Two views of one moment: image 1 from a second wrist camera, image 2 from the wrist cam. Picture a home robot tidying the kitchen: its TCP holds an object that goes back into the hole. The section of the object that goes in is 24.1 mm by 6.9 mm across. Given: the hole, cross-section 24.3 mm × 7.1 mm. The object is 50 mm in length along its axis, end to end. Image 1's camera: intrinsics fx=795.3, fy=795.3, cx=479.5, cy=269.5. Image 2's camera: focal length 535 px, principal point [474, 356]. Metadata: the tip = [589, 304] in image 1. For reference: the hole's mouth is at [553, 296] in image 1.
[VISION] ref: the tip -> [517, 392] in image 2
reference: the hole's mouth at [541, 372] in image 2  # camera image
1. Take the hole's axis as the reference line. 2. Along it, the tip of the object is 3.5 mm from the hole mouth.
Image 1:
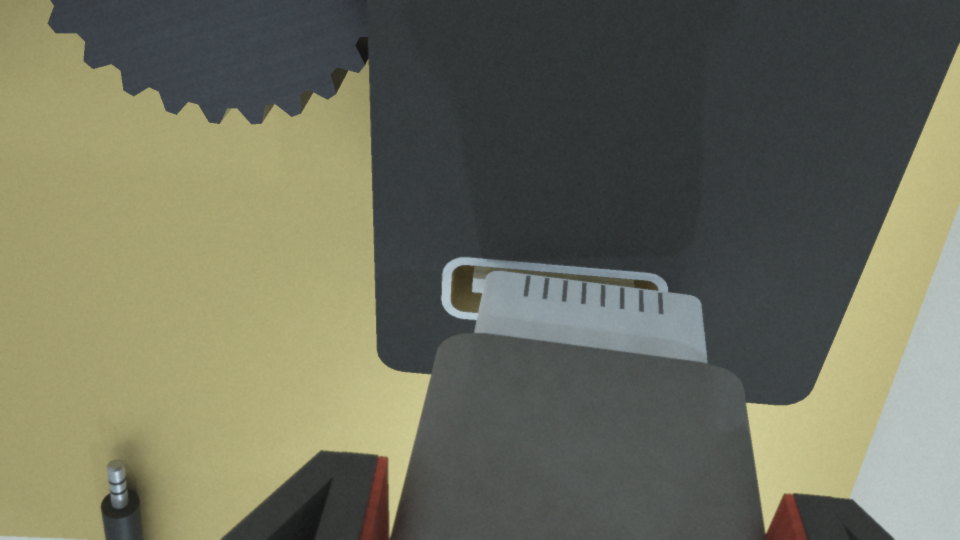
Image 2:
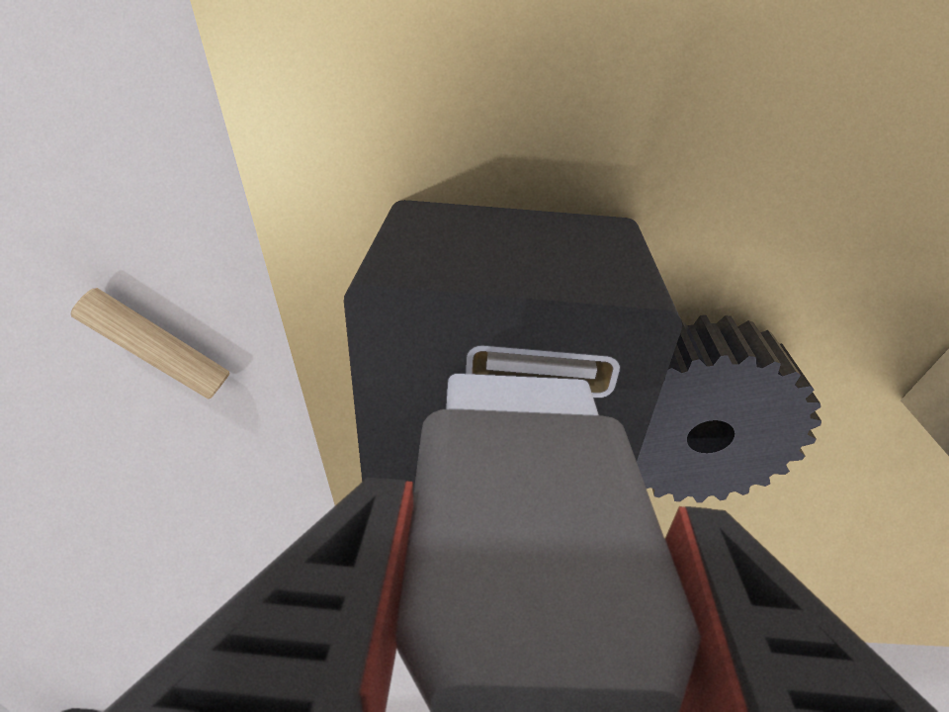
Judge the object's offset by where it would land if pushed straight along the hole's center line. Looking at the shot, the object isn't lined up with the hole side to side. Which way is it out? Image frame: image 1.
Right

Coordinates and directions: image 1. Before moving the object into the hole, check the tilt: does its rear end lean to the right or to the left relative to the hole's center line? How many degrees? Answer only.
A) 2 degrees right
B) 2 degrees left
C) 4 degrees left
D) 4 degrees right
C

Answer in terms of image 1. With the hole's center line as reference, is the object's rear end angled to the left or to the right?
Left

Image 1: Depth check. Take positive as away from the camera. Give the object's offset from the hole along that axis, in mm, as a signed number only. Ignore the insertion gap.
-1.5

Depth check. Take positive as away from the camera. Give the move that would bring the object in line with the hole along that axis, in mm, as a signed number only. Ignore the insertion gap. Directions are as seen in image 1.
+1.5

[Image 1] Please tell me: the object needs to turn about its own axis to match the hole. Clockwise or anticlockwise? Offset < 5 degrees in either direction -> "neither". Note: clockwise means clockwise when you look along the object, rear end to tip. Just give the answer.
neither

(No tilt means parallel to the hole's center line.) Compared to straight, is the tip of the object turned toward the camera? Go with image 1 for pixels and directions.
Yes

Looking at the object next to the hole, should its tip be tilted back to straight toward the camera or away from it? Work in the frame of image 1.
Its tip should be tilted back away from the camera.
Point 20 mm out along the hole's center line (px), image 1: [554, 421]
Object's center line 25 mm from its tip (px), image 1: [580, 491]
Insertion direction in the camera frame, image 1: [0.07, -0.59, 0.81]
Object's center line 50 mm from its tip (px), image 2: [555, 707]
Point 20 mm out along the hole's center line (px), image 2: [545, 456]
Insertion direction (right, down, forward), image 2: [0.07, -0.59, 0.81]
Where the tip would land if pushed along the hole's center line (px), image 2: [517, 379]
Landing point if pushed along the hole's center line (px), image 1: [588, 285]

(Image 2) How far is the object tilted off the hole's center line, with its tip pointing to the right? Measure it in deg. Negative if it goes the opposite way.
-4

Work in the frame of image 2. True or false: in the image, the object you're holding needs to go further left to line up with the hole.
False

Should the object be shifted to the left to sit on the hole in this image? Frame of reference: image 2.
No
